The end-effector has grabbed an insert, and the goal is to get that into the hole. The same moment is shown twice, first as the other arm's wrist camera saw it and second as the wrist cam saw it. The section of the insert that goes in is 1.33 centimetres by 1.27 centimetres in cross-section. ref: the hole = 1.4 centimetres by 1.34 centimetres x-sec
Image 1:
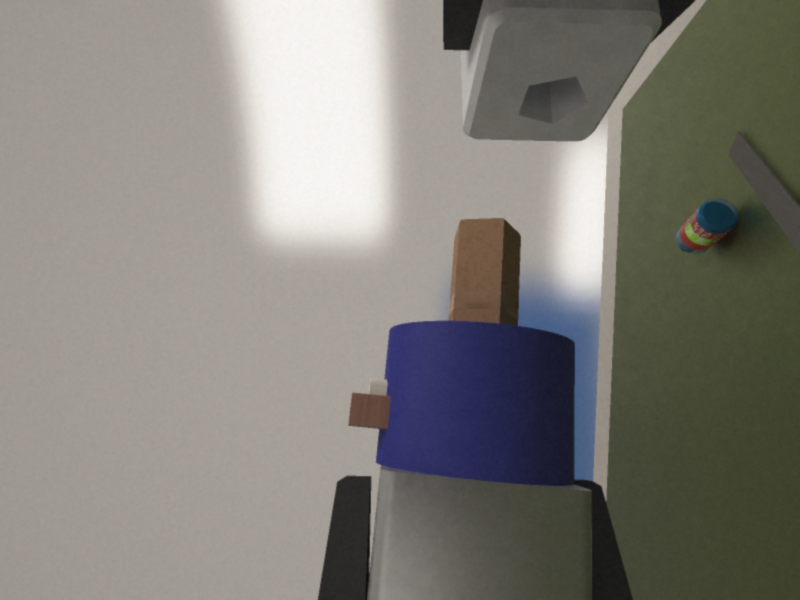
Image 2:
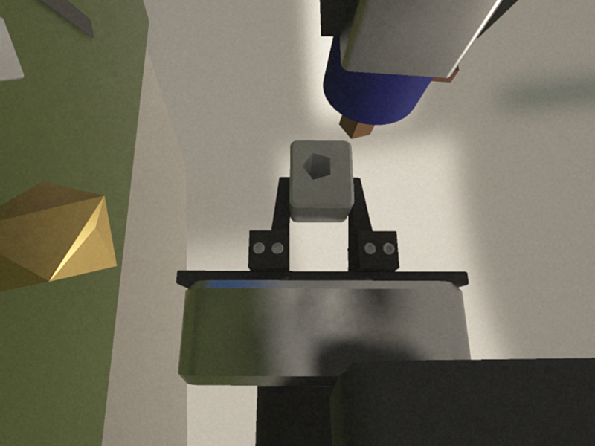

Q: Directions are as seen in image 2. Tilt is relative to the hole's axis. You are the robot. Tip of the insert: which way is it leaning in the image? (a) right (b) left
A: b
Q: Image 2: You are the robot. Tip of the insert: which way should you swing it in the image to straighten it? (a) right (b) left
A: a
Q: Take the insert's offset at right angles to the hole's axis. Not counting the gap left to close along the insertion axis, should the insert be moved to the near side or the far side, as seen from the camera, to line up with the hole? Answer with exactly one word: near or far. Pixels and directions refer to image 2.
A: near
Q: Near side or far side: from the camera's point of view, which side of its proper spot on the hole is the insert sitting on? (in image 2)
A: Far side
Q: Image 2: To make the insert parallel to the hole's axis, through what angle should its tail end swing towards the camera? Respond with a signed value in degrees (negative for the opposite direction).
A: 4
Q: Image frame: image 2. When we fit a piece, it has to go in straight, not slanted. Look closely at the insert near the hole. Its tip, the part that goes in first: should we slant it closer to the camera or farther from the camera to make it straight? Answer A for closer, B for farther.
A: B
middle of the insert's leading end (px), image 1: (485, 230)
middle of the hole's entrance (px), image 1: (552, 101)
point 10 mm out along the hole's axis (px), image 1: (556, 143)
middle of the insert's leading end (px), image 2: (355, 125)
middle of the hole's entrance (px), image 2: (317, 166)
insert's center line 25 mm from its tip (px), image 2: (373, 83)
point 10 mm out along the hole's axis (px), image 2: (319, 156)
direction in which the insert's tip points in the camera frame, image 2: [-0.09, 0.33, 0.94]
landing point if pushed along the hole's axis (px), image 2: (346, 156)
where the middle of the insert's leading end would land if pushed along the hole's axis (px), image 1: (481, 117)
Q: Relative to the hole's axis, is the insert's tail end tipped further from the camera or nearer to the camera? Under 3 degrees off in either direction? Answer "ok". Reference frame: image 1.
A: ok
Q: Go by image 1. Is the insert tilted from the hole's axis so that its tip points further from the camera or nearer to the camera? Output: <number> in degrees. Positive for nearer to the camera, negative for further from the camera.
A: 1
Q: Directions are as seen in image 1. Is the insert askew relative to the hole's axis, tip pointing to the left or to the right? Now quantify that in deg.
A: 5 degrees right
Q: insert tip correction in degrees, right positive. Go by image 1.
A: -5
